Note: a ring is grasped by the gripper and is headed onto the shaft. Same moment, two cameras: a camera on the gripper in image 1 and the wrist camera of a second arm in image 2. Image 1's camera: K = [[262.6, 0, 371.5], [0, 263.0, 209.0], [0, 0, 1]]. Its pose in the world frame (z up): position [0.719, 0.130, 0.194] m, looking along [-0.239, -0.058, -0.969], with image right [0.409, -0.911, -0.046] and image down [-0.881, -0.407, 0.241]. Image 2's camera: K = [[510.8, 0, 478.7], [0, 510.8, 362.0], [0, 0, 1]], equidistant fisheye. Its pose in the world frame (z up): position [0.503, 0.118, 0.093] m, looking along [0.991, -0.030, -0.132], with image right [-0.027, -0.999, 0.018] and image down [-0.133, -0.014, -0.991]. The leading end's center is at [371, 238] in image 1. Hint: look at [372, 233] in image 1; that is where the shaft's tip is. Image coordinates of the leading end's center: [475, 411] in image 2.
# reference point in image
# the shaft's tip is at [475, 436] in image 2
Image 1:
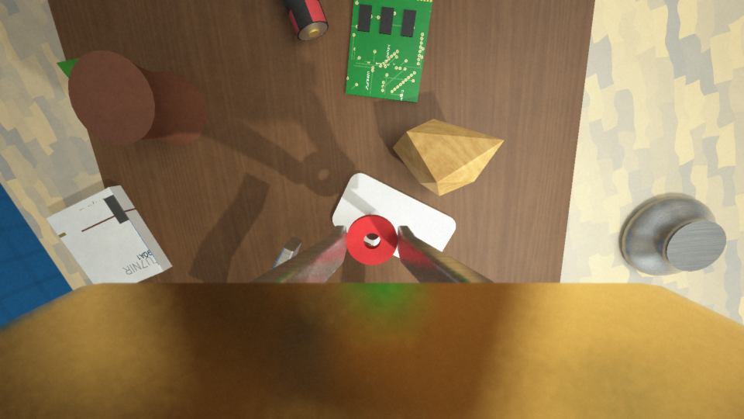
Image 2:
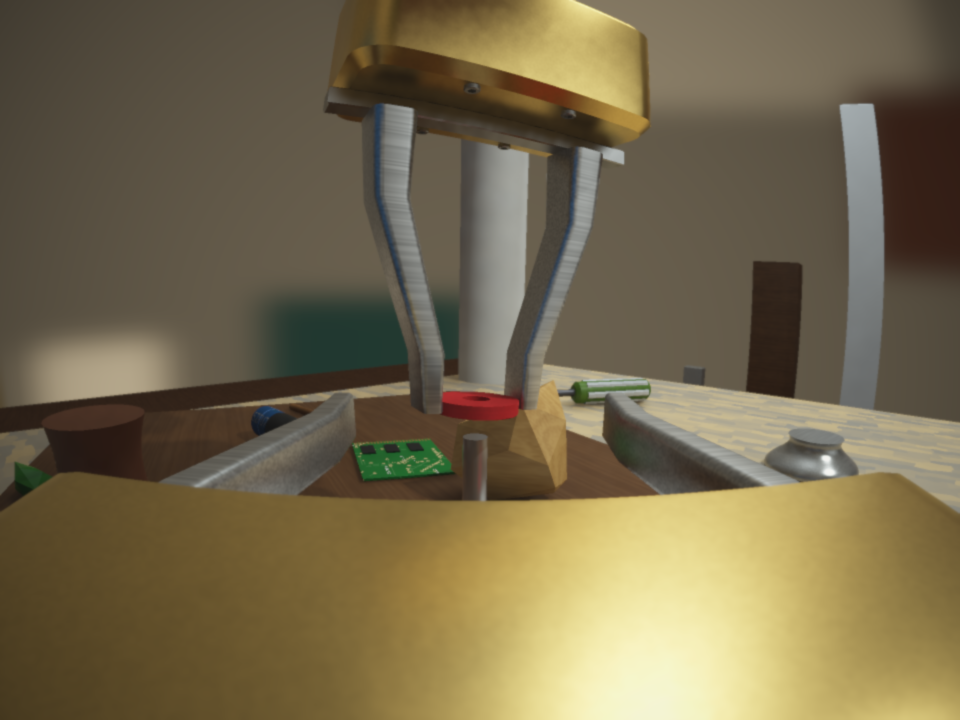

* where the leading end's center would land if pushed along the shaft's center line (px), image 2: [475, 436]
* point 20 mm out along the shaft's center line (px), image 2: [476, 378]
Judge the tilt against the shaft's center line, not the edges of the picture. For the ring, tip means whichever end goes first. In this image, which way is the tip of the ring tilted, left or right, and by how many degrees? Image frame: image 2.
Left, 2 degrees
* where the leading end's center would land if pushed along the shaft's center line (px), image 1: [372, 233]
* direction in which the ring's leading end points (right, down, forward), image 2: [-0.05, 0.99, 0.10]
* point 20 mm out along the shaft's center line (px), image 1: [370, 246]
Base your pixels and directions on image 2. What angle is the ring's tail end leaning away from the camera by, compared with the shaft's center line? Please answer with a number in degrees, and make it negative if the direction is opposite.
2
